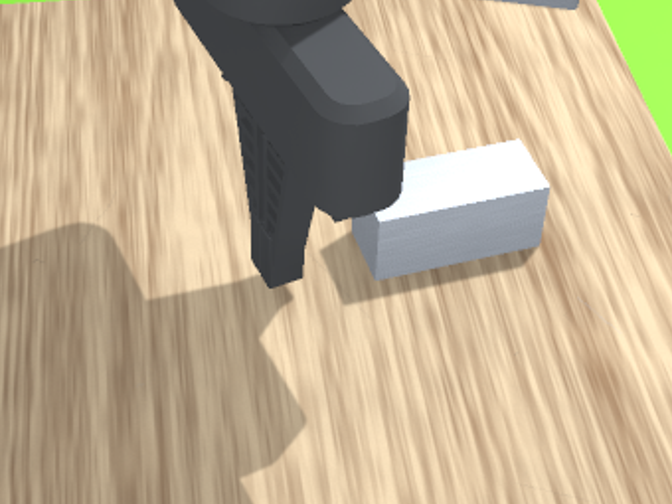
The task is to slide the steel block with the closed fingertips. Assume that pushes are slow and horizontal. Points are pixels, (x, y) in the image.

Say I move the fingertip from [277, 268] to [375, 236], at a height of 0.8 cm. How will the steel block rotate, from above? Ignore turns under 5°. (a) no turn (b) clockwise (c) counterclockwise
a
